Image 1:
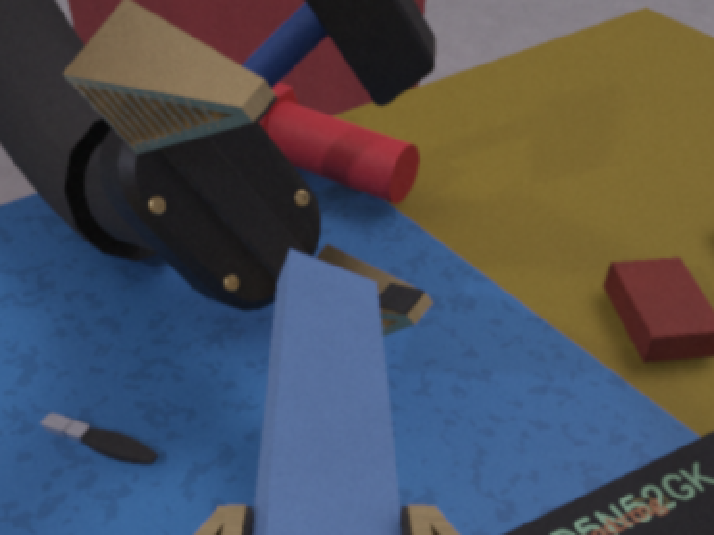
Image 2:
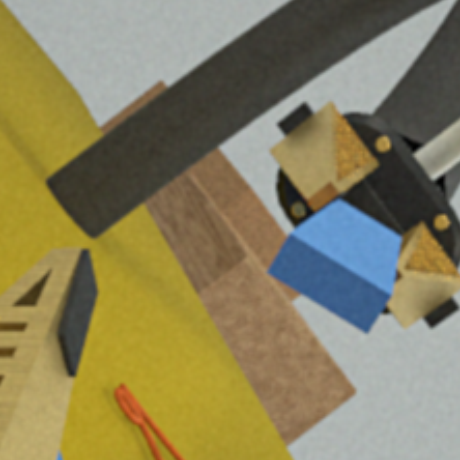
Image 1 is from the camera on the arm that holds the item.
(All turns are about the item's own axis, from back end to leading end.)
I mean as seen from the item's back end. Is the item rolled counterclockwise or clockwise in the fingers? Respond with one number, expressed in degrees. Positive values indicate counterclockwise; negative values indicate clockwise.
-21.5

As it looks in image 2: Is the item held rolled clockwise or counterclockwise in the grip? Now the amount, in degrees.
21.5° counterclockwise

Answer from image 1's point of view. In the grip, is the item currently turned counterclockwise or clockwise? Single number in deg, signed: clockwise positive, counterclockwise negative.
21.5
